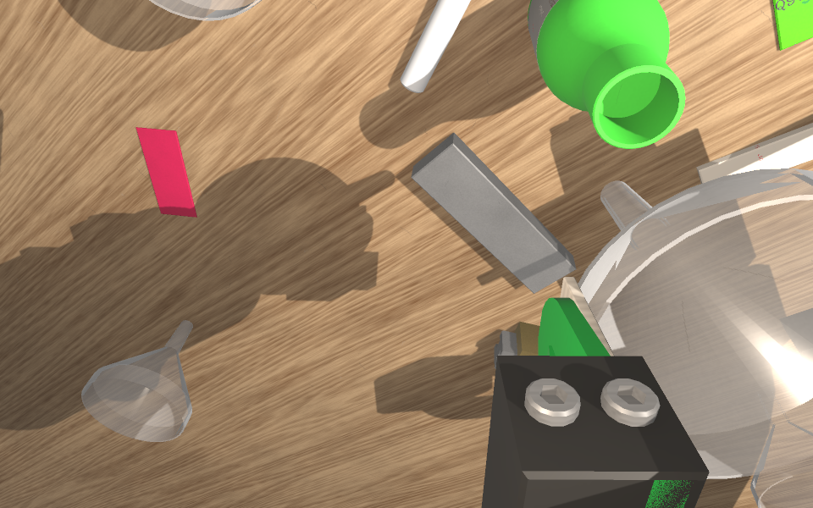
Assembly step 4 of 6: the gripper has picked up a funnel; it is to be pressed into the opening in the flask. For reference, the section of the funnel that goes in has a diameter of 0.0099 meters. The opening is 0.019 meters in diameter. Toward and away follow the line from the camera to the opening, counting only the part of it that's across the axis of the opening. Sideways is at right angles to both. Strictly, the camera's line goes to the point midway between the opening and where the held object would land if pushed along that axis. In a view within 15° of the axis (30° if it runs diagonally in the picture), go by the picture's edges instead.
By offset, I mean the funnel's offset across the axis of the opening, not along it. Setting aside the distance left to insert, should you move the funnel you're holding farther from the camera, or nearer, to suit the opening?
Nearer
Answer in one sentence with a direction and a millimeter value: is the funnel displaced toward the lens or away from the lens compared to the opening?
It is displaced 19.9 mm away from the lens.
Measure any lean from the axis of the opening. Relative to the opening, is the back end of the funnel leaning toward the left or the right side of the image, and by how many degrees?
Toward the right side, 10 degrees
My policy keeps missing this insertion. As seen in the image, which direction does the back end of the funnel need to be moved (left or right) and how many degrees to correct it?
Left, 10 degrees
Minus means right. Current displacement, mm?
13.9 mm
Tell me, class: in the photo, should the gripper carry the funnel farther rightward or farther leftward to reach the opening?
It should carry it farther rightward.
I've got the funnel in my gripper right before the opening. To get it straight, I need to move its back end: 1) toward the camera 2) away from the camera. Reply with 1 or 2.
2
